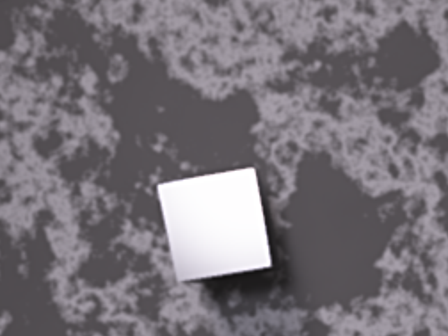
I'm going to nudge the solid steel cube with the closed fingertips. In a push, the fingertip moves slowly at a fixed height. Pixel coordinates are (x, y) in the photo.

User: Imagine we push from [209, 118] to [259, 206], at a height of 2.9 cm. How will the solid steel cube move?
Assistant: It slides, and turns clockwise by about 25° (seen from above).
